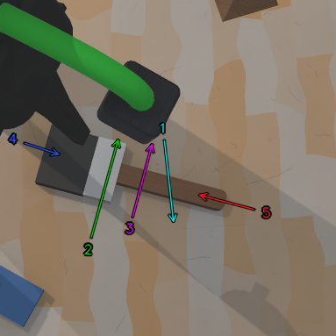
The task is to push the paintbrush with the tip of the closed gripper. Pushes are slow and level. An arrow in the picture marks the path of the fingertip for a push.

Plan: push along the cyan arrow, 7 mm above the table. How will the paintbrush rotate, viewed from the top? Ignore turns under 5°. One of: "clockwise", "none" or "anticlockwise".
clockwise
